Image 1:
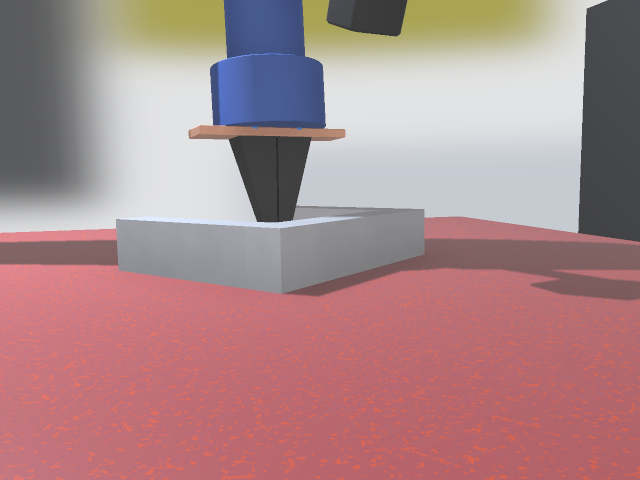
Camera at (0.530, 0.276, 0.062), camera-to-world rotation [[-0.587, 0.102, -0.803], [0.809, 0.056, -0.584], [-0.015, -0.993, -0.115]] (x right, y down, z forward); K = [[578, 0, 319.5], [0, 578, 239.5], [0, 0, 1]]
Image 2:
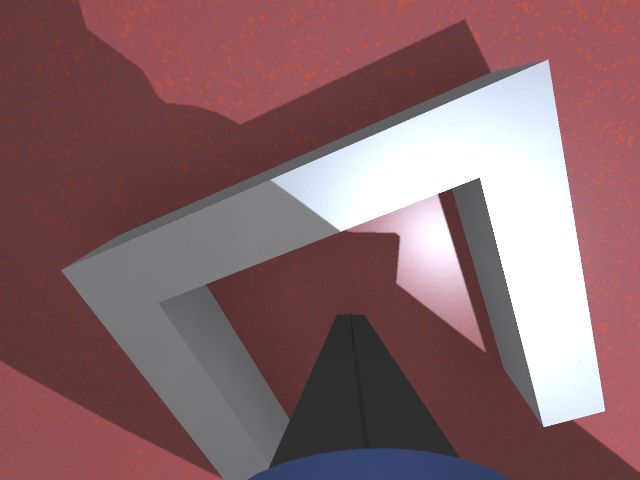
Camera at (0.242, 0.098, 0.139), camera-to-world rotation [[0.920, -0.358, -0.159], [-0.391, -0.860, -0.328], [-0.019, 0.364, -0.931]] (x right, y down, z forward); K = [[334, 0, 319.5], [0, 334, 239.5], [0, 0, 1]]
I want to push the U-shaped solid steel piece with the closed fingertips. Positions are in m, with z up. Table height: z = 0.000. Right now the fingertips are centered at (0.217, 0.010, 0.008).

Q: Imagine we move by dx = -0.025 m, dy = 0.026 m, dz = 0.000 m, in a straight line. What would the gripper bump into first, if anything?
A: Nothing

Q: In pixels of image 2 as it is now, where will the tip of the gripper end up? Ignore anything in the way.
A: (276, 293)
